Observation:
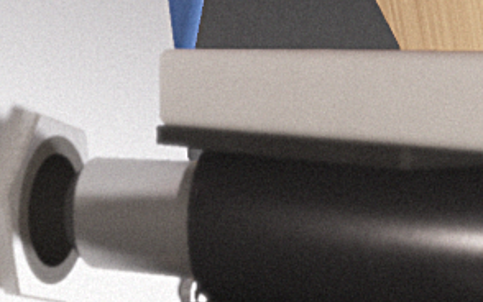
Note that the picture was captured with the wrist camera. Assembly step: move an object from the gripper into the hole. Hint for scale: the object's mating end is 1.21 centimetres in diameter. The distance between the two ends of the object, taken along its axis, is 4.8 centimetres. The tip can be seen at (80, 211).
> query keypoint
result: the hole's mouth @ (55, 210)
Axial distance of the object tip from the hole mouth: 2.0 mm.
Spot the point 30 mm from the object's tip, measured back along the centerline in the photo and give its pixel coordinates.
(390, 235)
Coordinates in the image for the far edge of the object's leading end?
(95, 212)
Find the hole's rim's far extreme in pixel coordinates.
(80, 212)
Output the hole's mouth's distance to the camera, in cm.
14.4 cm
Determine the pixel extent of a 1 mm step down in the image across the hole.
9.3
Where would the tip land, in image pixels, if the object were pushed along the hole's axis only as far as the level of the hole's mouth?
(63, 209)
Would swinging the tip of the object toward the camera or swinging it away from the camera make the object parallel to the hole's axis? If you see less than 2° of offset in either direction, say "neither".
away
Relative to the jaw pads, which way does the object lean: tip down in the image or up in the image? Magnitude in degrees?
down, 1°
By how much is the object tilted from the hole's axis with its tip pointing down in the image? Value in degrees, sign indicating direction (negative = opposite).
+1
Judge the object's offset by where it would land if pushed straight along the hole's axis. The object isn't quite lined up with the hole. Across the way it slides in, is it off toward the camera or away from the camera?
away
